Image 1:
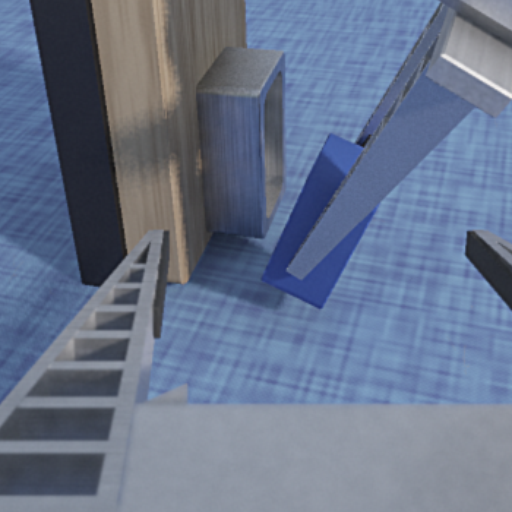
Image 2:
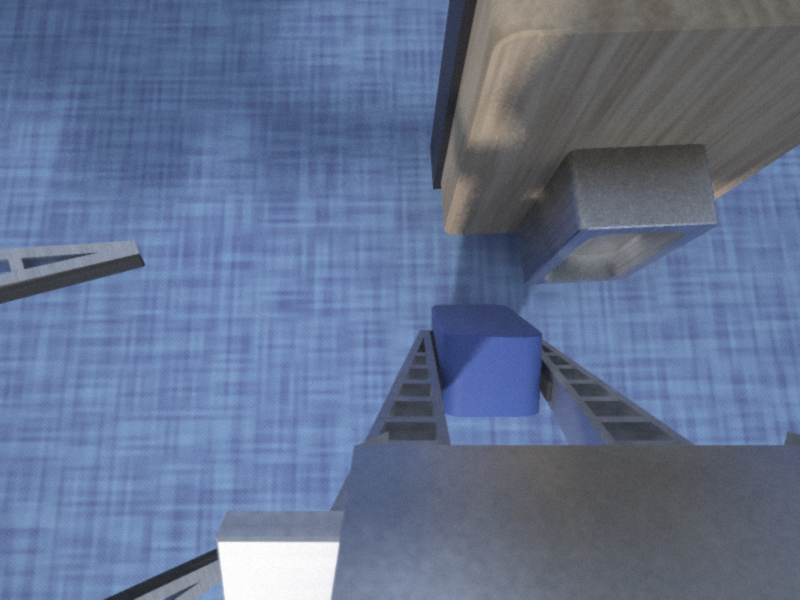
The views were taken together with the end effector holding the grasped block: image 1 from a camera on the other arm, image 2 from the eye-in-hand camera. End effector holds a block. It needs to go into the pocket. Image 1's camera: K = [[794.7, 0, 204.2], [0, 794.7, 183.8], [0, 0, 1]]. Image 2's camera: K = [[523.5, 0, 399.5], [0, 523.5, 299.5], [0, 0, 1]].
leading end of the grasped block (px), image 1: (294, 208)
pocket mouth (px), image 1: (274, 145)
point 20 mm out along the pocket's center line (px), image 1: (331, 151)
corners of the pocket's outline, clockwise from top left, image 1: (282, 65), (283, 185), (266, 224), (263, 98)
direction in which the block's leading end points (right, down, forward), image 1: [-0.90, -0.43, 0.13]
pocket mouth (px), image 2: (605, 259)
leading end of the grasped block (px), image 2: (479, 317)
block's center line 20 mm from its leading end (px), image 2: (478, 384)
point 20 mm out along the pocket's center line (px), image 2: (614, 326)
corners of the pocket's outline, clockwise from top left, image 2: (539, 281), (592, 234), (694, 230), (614, 277)
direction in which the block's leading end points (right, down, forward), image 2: [0.00, -0.99, -0.15]
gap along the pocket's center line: 16 mm
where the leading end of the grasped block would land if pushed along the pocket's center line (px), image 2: (475, 264)
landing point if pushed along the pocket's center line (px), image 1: (243, 201)

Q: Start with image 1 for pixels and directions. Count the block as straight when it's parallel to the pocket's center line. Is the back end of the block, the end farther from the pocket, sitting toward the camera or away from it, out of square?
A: Away from it

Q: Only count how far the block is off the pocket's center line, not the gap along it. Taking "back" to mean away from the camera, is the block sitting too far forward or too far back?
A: too far forward

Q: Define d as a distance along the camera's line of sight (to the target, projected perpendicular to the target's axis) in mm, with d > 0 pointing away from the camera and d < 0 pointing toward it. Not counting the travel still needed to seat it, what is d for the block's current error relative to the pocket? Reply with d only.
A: -34

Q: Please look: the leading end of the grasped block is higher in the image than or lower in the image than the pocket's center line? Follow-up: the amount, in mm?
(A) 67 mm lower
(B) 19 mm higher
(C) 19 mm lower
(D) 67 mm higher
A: C

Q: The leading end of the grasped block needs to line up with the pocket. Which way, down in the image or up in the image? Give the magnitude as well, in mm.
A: up, 19 mm

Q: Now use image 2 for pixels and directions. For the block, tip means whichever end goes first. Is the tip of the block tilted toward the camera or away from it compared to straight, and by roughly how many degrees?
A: Toward the camera, 19°

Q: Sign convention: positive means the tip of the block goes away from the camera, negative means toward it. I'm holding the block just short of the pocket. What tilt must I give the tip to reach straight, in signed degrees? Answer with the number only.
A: 19
